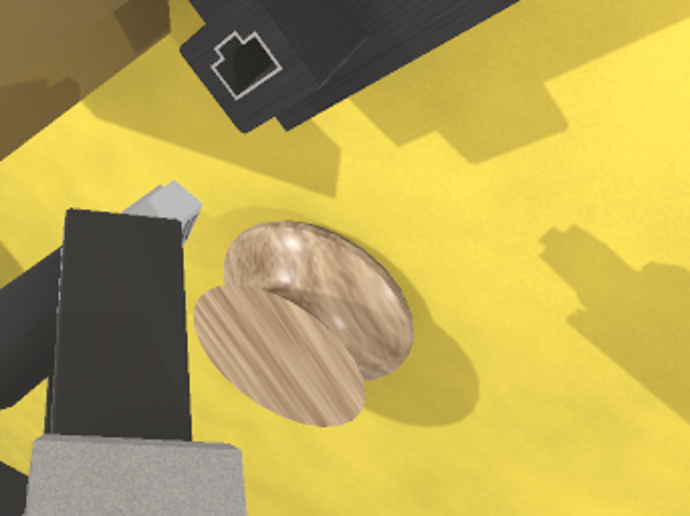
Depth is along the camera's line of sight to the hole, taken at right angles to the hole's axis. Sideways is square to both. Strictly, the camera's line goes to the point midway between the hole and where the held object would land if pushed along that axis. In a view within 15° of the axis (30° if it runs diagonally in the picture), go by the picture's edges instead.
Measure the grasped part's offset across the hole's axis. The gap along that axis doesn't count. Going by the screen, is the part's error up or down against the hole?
The error is down on the screen.

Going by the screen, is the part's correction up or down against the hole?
The correction is up on the screen.

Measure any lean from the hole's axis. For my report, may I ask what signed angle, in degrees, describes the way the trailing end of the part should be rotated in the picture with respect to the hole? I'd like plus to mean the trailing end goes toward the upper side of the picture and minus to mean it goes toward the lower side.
-6°

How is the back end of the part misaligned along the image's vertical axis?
Tilted up

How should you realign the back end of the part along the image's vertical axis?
Tilt it down

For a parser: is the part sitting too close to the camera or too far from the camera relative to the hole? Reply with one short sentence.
It is too far from the camera.

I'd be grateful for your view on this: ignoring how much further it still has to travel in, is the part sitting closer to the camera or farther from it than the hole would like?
farther

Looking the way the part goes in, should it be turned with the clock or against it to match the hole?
With it
